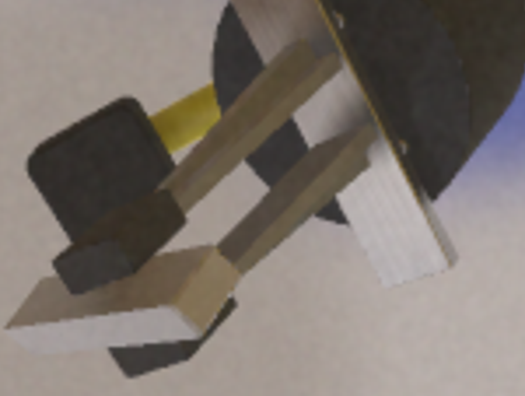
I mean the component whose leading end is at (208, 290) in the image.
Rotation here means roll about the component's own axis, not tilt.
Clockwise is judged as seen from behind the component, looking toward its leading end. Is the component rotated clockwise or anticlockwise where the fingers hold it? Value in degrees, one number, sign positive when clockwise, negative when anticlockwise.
15
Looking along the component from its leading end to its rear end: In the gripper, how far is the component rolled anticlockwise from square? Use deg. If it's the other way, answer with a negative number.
15
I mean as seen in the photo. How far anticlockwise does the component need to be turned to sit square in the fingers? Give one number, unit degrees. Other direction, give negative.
-15
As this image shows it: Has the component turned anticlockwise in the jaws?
Yes
